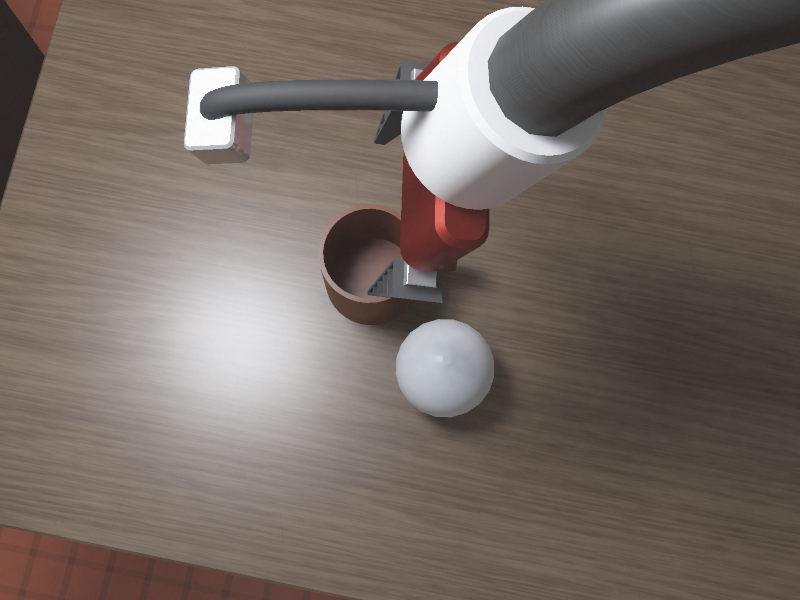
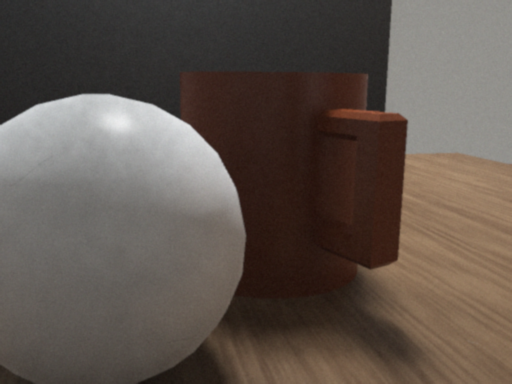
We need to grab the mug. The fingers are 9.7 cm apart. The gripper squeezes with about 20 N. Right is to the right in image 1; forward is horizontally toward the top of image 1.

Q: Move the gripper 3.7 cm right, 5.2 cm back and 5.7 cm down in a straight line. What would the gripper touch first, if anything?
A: Nothing
